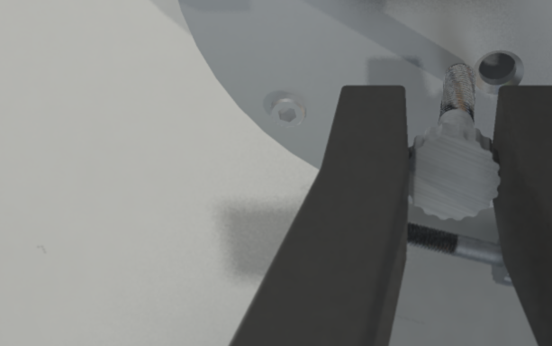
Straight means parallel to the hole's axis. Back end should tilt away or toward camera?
away

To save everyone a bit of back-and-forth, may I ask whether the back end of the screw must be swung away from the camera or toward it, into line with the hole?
Away

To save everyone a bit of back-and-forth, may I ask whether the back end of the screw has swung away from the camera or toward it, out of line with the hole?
Toward

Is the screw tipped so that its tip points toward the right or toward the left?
Its tip points toward the right.

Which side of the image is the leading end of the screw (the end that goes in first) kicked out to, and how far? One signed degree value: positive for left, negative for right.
-5°

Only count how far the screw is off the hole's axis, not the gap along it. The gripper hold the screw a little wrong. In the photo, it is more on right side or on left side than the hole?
Left side
